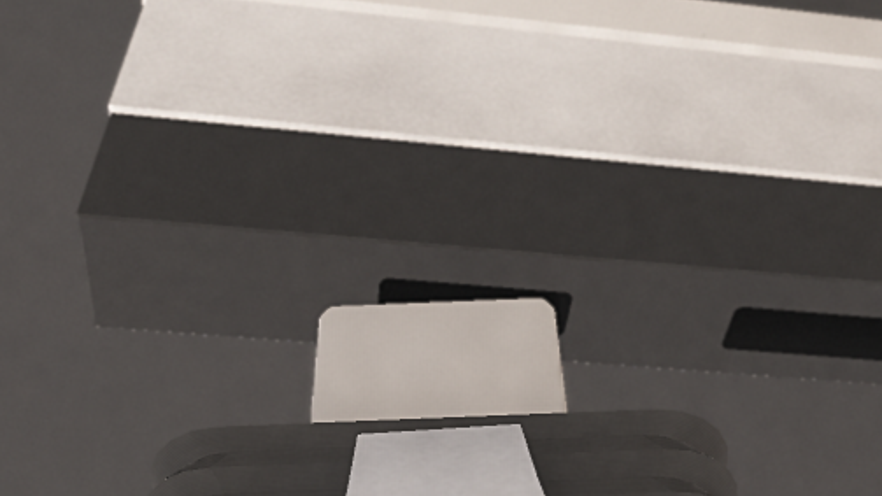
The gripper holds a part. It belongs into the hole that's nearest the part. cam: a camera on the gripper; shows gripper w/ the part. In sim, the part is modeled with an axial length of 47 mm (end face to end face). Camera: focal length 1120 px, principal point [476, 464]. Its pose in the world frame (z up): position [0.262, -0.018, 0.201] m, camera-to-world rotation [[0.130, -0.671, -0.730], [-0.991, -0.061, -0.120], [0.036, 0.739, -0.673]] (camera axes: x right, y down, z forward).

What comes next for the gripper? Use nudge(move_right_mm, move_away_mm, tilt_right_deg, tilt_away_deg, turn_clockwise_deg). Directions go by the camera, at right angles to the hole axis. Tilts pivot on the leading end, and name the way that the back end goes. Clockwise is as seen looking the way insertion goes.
nudge(4.7, 16.5, 0, 0, 9)
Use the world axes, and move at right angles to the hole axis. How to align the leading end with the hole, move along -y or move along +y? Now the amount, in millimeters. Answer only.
-y, 7.0 mm
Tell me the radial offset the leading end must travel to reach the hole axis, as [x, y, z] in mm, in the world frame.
[-15.6, -7.0, 0.0]
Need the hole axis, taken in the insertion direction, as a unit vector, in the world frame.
[0.00, 0.00, -1.00]
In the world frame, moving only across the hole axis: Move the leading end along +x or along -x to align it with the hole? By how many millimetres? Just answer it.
-x, 15.6 mm
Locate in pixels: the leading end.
[438, 327]
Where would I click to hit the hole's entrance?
[474, 307]
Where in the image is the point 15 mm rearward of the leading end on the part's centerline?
[439, 419]
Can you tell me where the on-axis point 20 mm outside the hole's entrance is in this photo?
[479, 408]
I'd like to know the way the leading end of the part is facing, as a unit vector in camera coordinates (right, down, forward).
[-0.04, -0.74, 0.67]
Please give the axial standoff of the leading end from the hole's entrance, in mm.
23.0 mm
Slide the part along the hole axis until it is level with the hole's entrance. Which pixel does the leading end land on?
[435, 210]
